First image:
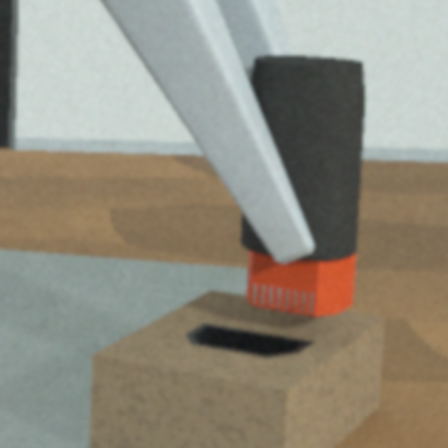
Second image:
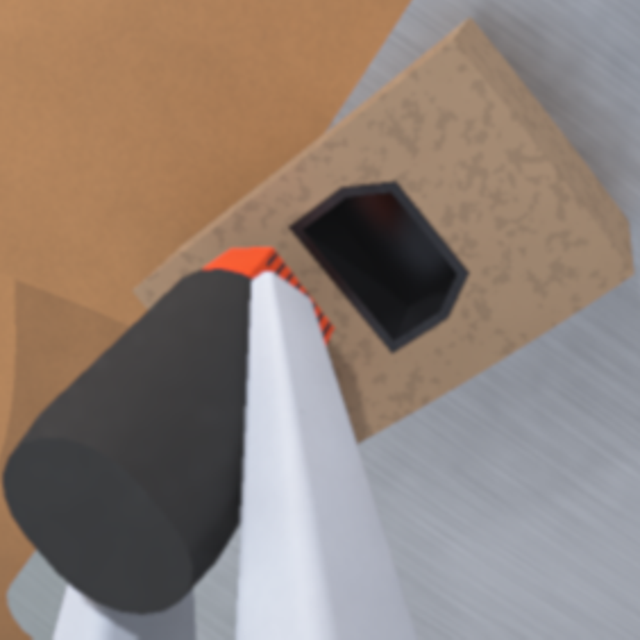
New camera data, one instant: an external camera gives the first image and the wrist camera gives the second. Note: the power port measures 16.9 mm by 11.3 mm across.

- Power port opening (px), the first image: (244, 341)
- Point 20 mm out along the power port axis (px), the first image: (250, 223)
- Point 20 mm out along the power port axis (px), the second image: (341, 342)
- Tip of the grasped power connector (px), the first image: (294, 304)
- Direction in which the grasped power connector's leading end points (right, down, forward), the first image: [-0.01, 0.99, 0.17]
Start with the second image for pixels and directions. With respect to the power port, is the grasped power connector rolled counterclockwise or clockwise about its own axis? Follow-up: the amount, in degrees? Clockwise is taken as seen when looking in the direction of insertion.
2.2° clockwise
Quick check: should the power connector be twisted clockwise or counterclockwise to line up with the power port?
counterclockwise
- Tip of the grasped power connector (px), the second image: (268, 309)
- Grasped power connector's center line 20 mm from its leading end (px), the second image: (201, 396)
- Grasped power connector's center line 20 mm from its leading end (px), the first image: (300, 189)
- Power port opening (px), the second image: (386, 260)
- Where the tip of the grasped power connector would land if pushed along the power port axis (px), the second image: (279, 295)
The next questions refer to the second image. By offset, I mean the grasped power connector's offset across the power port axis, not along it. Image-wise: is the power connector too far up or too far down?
Too far down
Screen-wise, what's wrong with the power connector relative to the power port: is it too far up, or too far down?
It's too far down on the screen.
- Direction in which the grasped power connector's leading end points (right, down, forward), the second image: [0.36, -0.22, 0.91]
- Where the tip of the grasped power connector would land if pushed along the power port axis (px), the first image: (293, 327)
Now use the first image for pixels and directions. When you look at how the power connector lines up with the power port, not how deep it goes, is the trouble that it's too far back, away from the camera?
Yes
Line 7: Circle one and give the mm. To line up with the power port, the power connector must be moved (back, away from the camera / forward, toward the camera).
Forward, toward the camera, 11 mm
